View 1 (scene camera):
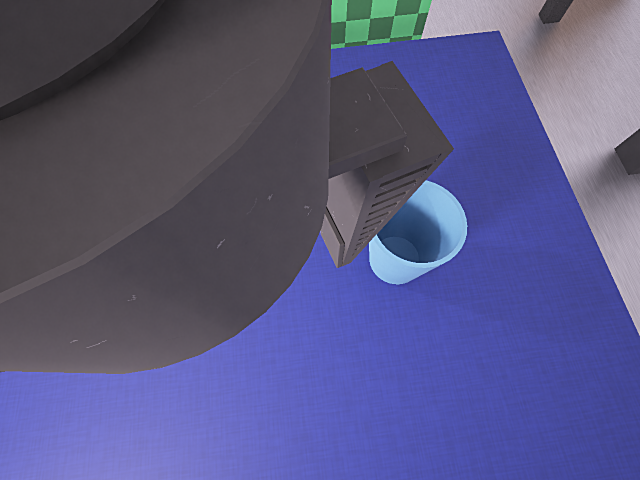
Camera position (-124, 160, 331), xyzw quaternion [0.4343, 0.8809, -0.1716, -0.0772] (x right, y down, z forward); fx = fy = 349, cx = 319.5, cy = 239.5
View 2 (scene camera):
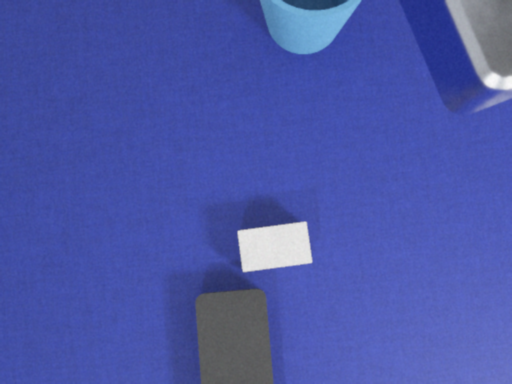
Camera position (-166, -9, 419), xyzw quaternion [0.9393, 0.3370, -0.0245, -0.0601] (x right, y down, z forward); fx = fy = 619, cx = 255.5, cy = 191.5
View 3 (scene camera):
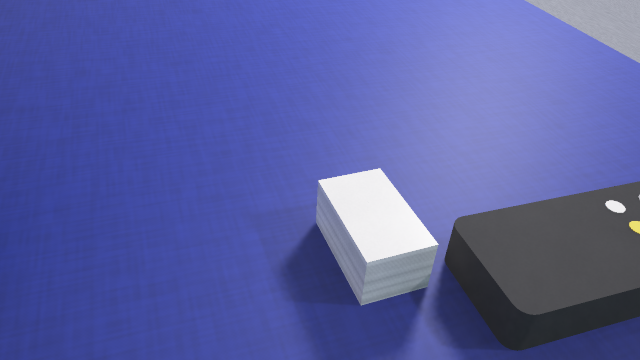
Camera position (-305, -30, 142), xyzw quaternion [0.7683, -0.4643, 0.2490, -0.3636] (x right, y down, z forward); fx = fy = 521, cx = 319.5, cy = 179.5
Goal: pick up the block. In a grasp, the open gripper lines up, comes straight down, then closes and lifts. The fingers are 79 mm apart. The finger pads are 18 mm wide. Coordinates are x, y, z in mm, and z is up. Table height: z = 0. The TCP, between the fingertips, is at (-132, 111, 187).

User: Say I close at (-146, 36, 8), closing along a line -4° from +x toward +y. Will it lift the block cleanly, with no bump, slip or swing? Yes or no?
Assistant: No
